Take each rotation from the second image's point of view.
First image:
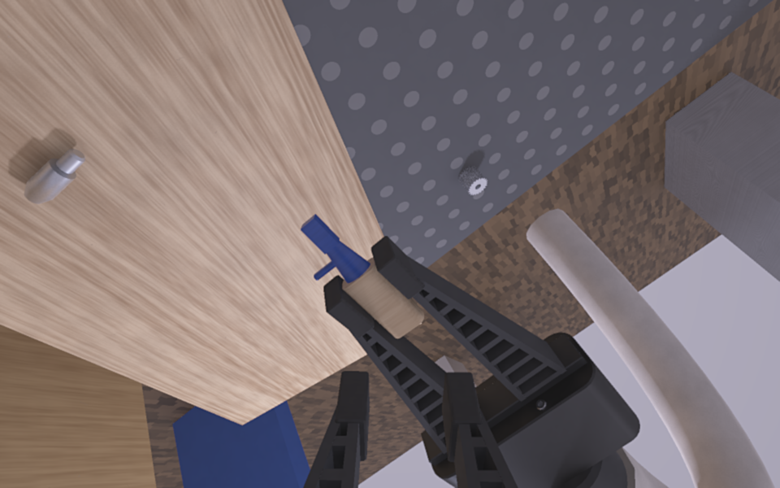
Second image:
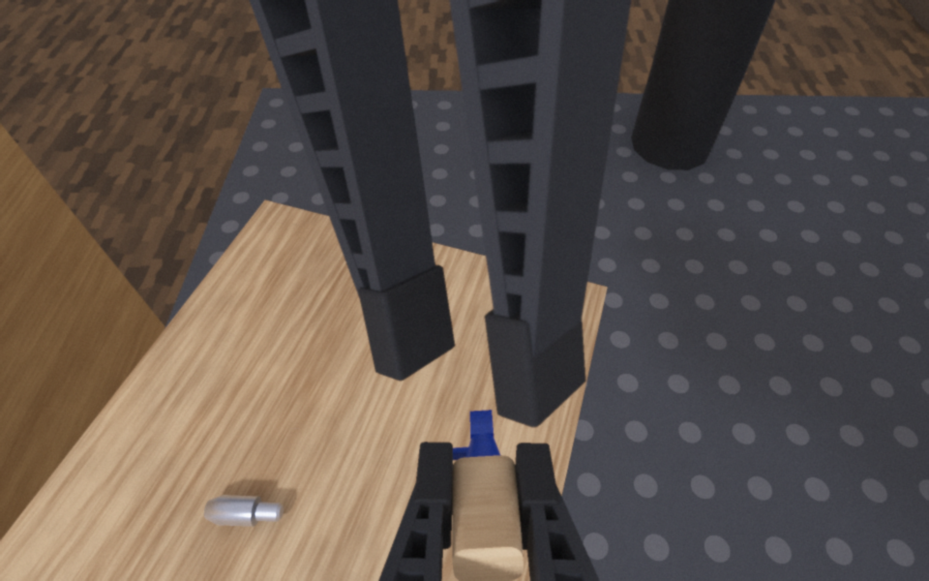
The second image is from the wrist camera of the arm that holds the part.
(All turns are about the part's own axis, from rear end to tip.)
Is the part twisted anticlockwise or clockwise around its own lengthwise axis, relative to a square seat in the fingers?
Anticlockwise
